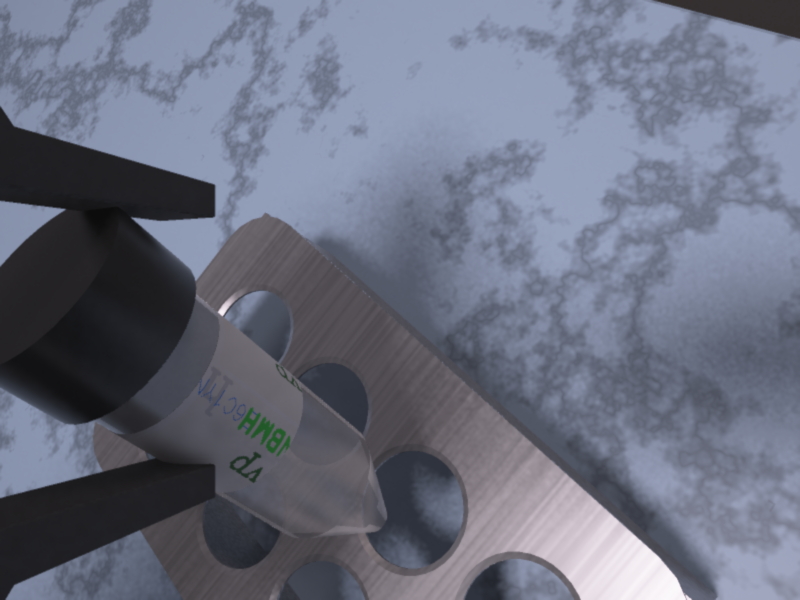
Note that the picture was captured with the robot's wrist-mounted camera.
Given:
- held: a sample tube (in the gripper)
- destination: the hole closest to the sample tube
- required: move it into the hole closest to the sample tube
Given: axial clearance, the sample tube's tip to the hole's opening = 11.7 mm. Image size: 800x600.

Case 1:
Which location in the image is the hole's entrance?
(409, 508)
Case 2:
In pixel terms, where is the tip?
(375, 518)
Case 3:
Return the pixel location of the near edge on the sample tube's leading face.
(386, 518)
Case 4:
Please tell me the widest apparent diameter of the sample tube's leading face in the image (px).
29
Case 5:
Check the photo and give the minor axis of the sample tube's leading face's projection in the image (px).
22
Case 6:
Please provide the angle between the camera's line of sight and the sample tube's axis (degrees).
39
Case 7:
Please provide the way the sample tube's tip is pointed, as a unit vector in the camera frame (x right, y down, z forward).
[0.49, 0.57, 0.66]
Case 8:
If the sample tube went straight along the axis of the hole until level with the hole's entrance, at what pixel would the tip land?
(400, 519)
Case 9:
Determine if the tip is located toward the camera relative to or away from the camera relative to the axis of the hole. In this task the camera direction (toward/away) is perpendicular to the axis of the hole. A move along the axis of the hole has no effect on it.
away
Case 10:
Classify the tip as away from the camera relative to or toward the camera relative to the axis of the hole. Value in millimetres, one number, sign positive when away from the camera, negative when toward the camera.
2.1
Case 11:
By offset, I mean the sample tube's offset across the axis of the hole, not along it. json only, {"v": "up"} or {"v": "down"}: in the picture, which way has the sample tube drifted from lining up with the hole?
{"v": "down"}
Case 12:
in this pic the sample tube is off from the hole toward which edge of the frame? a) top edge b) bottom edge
b
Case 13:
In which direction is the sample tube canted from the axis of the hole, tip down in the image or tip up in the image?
down
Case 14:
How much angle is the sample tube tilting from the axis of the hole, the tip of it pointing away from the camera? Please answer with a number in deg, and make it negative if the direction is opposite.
-6
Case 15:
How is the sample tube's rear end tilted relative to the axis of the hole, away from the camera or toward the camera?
away
